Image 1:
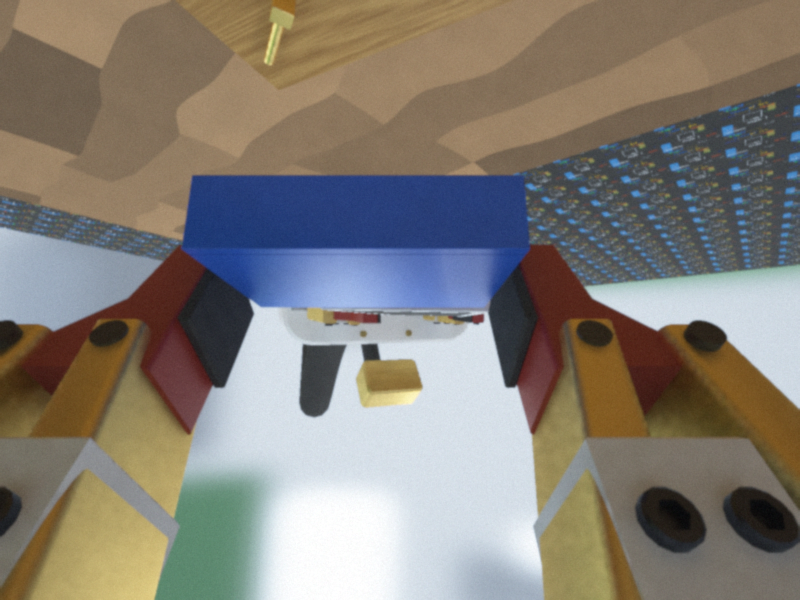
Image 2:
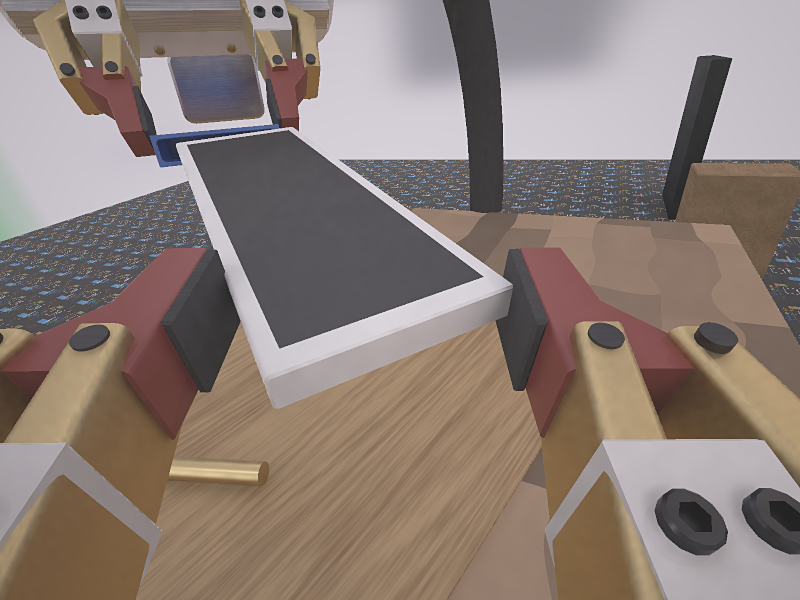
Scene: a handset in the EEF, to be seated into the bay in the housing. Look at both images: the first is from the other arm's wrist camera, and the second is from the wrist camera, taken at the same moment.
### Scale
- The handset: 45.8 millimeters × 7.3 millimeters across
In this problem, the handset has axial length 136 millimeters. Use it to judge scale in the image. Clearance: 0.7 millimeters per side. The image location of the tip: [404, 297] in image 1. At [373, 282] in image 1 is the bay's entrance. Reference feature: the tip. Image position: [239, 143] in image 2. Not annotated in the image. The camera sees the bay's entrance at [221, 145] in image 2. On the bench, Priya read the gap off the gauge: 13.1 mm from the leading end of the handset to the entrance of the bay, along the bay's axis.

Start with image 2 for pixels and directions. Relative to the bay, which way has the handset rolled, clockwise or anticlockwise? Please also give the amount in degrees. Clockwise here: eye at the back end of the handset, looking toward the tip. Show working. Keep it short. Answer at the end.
Across its tip, its midline runs from [179, 152] to [294, 135]
Matched to the bay, that would run from [178, 151] to [294, 137]
So it's rolled about 2° anticlockwise
=> Anticlockwise, 2 degrees
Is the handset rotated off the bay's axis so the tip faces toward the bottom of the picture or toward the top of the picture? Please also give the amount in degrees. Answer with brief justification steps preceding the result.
Tip at [239, 143]
50 mm back along its center line: [272, 181]
If it were straight, that would be at [246, 145]
The difference has a component of 37.4 px toward the bottom of the picture
At about 3.51 px/mm, that's 37.4 / 3.51 = 10.7 mm
Its back end leans asin(10.7 / 50) = 12° that way, so its tip points toward the top of the picture
=> Up, 12 degrees
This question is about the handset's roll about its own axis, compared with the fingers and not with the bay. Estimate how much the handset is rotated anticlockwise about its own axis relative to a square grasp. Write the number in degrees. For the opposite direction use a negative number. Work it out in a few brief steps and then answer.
Across its tip, its midline runs from [179, 152] to [294, 135]
Square in the fingers, that would run from [179, 151] to [294, 136]
So it's rolled about 1° anticlockwise
=> 1
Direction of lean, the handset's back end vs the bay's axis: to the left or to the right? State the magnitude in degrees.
Right, 7 degrees
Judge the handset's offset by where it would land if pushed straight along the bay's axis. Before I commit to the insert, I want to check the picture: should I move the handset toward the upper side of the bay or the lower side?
Move it toward the lower side in the picture.
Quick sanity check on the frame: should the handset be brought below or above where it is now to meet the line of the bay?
Below
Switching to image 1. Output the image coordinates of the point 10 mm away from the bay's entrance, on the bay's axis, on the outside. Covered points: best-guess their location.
[375, 294]
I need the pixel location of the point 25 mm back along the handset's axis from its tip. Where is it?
[411, 301]
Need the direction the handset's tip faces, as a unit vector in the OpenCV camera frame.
[-0.10, -0.02, -0.99]
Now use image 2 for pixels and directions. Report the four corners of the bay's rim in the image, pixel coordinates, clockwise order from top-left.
[155, 139], [275, 128], [279, 149], [163, 162]
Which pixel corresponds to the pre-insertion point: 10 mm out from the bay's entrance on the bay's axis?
[220, 145]
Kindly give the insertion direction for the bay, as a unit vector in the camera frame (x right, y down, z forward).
[-0.38, -0.37, 0.85]
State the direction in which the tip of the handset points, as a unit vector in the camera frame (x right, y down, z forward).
[-0.49, -0.53, 0.69]
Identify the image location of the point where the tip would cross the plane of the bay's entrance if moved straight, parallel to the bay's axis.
[238, 143]
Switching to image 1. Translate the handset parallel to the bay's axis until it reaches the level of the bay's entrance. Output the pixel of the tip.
[404, 281]
